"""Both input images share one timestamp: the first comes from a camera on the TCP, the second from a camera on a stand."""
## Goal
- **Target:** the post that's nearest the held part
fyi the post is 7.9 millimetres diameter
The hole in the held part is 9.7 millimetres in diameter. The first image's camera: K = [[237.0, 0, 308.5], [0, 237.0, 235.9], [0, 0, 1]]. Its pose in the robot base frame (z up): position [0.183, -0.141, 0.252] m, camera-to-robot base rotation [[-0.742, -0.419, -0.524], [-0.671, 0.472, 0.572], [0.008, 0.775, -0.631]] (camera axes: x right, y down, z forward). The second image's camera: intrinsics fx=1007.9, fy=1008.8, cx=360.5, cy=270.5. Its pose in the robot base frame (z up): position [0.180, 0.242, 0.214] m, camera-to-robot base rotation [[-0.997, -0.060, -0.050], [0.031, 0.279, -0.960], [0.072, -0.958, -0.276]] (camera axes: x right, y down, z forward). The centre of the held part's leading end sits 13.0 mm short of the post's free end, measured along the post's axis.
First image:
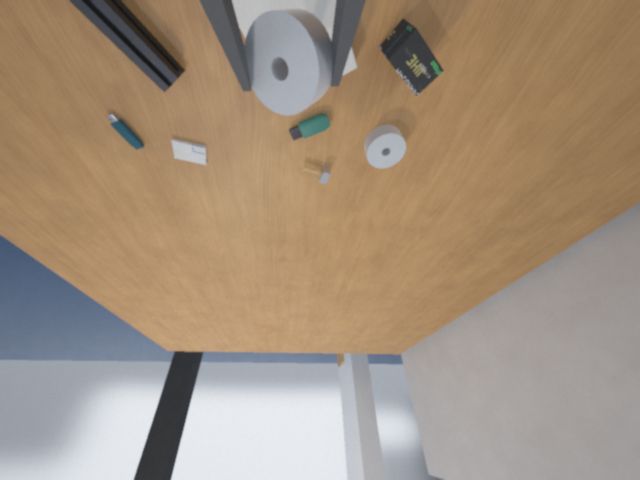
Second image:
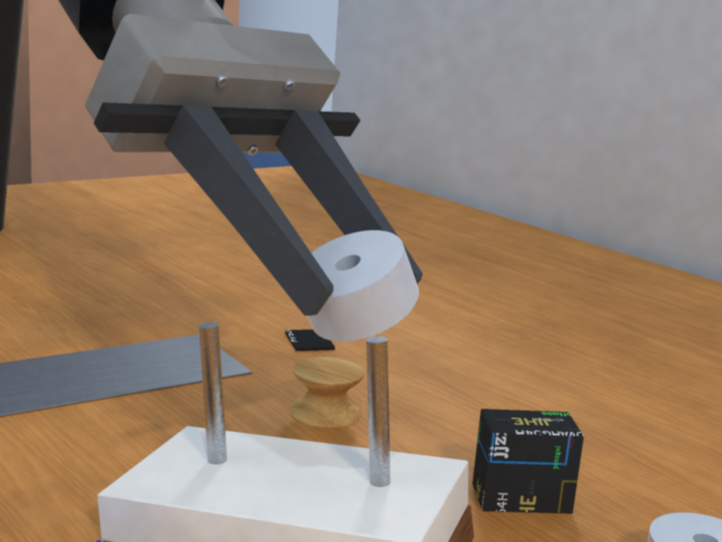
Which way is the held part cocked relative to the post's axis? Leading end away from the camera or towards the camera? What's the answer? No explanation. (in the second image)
Away
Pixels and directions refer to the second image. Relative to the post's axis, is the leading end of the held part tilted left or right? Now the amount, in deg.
Right, 17°
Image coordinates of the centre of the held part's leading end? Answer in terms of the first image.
(298, 62)
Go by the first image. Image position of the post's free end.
(305, 63)
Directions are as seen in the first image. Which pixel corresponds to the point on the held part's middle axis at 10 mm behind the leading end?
(289, 65)
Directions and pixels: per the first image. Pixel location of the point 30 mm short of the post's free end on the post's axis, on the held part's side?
(302, 76)
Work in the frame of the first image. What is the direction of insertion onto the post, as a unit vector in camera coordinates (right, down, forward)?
[0.04, -0.71, 0.70]
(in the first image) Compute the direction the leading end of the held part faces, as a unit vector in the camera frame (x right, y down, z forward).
[0.44, -0.64, 0.63]
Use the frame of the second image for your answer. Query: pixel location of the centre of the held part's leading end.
(364, 306)
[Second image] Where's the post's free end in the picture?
(376, 339)
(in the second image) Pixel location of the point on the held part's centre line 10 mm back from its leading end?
(356, 284)
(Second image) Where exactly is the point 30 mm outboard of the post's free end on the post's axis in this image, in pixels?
(375, 260)
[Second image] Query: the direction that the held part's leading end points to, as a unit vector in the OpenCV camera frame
[0.31, 0.81, 0.49]
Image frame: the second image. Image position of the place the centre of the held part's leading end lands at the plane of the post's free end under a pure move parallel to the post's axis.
(365, 339)
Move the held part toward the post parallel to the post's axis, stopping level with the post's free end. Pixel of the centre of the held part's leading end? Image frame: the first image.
(300, 57)
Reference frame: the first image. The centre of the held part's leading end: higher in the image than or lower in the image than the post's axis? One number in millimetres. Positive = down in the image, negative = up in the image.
-2.9
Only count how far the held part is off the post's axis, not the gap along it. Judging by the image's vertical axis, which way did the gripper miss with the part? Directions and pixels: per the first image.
Up
